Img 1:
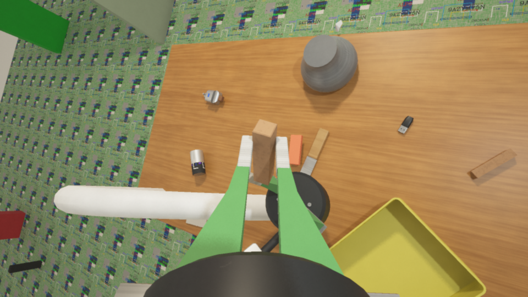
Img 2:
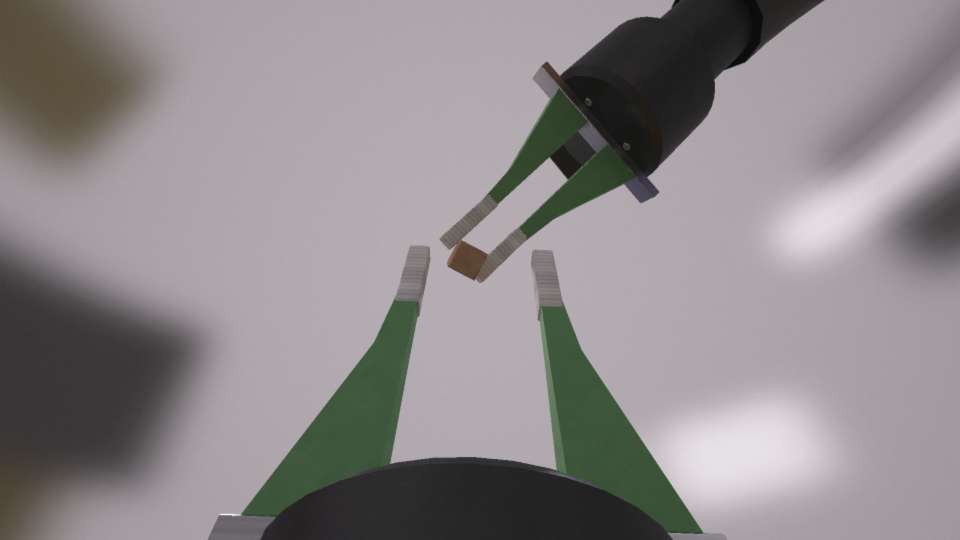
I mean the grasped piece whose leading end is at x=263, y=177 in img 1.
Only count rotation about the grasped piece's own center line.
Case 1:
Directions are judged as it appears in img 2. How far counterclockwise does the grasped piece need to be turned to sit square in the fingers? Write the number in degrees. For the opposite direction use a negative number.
-20
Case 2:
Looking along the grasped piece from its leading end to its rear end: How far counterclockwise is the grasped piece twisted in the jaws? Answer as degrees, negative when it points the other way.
20
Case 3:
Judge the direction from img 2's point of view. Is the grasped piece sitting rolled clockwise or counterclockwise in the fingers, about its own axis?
Counterclockwise
